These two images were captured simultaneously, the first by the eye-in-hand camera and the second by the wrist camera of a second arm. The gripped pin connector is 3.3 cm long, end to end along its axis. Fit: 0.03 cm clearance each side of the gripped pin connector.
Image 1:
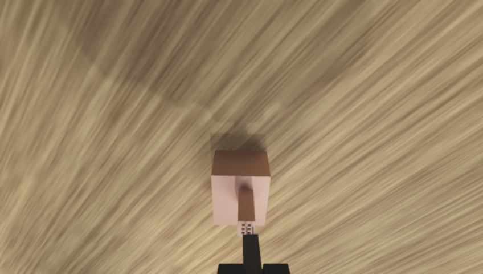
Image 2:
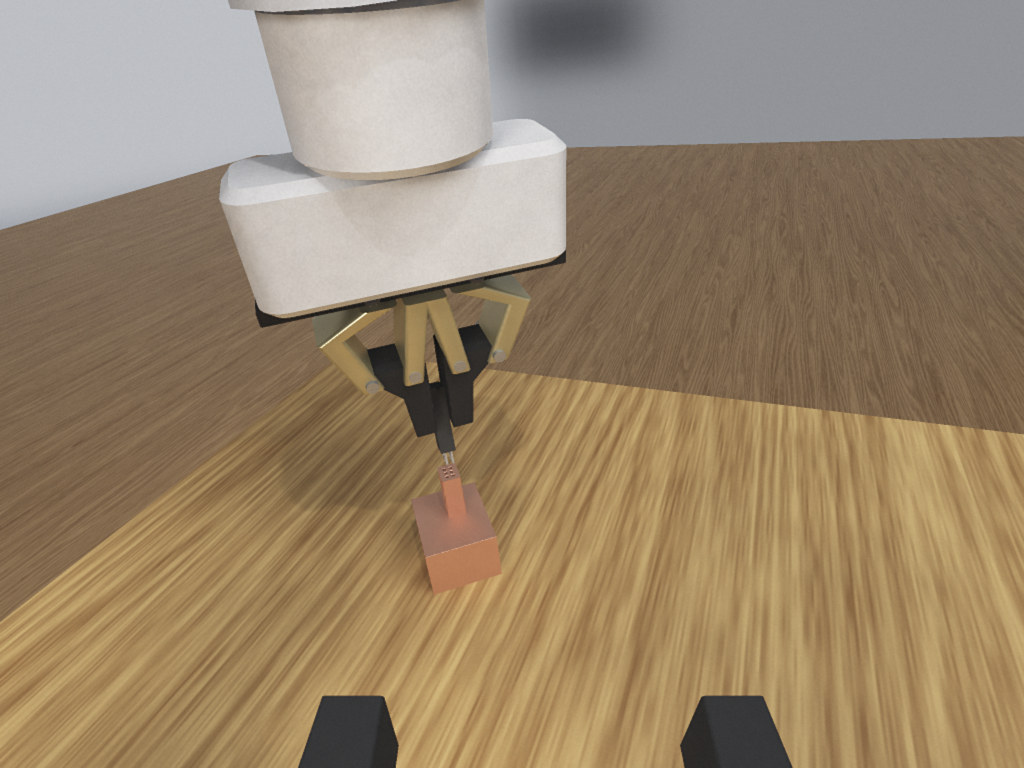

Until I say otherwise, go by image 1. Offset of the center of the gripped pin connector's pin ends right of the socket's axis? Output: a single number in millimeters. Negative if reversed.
1
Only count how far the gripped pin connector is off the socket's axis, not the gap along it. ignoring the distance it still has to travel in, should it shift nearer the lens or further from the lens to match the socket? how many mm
further from the lens, 2 mm
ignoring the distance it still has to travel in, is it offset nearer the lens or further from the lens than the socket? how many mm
nearer the lens, 2 mm
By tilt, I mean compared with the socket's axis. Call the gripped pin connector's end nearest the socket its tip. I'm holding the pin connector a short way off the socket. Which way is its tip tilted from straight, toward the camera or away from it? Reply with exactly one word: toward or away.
away
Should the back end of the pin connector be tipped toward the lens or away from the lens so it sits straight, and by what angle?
Away from the lens, 12.2°
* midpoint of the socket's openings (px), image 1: x=246, y=229
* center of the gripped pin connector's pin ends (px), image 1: x=249, y=232
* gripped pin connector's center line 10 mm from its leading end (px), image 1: x=250, y=250
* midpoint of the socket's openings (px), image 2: x=448, y=472
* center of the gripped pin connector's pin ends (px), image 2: x=449, y=461
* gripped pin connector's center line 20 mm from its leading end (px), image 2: x=440, y=416
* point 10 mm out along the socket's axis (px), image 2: x=445, y=452
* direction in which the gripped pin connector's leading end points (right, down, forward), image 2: [0.14, 0.94, 0.32]
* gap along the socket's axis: 4 mm
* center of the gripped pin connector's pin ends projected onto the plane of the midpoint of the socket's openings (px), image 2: x=450, y=467
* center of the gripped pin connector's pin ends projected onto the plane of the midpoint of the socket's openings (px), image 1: x=249, y=225
